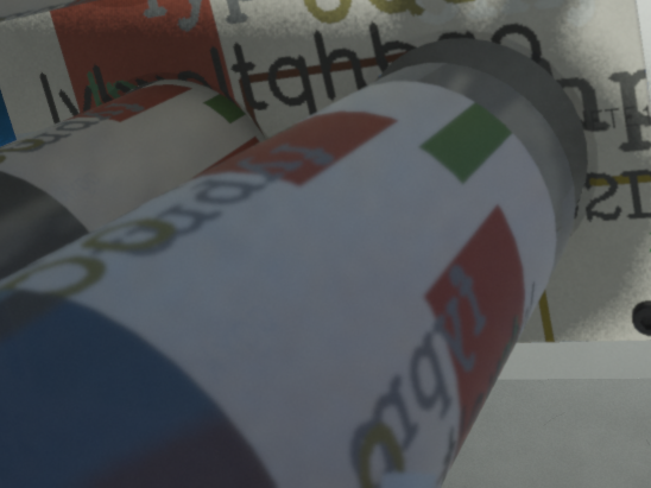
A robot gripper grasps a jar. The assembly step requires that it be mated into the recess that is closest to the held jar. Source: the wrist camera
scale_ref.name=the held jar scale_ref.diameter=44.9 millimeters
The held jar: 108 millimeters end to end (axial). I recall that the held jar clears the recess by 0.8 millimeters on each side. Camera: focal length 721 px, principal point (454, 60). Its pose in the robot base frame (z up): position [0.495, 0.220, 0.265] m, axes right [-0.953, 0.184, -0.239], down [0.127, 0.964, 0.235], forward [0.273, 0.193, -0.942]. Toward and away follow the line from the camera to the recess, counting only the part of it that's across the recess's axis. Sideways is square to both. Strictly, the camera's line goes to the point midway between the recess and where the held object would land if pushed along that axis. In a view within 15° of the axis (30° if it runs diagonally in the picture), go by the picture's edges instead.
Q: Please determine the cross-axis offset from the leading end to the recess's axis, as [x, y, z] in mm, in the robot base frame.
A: [0.4, -0.4, 0.0]

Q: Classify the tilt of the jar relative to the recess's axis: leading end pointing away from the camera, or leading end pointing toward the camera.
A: Toward

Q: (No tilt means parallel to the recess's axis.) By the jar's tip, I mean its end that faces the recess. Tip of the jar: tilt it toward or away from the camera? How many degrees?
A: Away, 4.5°
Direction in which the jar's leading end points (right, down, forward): [0.38, -0.23, 0.90]

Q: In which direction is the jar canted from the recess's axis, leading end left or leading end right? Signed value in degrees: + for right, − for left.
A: 7.3

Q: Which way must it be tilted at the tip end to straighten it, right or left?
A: left

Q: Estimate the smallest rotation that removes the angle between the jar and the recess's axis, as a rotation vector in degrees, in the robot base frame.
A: [-1, -9, 0]
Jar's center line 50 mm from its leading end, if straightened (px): (347, 356)

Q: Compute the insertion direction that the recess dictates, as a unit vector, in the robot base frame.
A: [0.00, 0.00, -1.00]
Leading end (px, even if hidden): (453, 182)
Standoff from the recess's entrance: 12 mm
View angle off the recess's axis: 25.0 degrees
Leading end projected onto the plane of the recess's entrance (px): (468, 158)
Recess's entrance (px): (465, 157)
